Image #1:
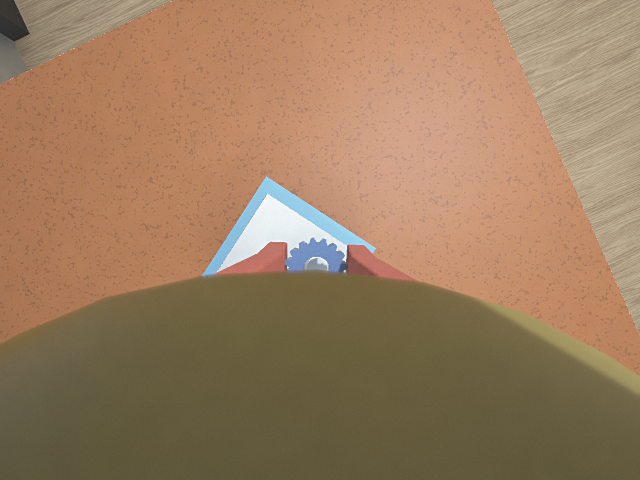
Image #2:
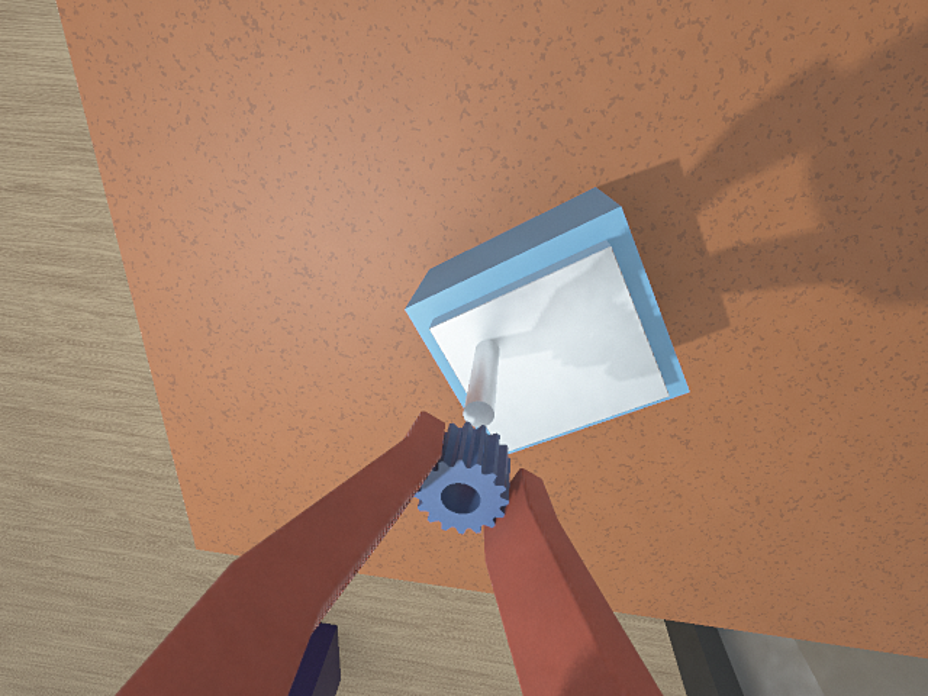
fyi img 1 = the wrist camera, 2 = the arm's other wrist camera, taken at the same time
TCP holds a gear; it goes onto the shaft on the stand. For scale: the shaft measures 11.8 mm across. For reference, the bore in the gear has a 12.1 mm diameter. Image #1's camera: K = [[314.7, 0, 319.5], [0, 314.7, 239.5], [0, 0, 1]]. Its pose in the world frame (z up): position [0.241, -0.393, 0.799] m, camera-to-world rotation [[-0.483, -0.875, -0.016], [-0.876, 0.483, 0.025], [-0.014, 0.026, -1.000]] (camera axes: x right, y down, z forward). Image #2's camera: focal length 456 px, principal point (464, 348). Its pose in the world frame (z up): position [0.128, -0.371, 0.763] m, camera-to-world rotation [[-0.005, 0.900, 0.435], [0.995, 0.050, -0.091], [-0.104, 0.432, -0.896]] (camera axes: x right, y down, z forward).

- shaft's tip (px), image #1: (317, 268)
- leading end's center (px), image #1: (316, 265)
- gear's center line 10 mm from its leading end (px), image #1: (316, 268)
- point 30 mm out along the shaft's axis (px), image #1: (315, 275)
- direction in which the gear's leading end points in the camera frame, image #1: [-0.01, -0.03, 1.00]
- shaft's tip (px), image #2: (478, 414)
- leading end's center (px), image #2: (468, 457)
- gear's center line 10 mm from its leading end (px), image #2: (464, 477)
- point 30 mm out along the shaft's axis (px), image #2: (471, 467)
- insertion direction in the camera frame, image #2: [0.10, -0.43, 0.90]
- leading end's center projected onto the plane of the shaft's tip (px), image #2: (473, 421)
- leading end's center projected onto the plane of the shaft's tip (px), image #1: (317, 261)
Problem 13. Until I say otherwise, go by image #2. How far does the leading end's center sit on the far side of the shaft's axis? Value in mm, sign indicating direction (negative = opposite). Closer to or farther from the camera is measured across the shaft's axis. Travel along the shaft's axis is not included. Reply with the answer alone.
3
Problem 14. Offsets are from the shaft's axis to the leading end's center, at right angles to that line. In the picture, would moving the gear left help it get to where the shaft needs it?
No
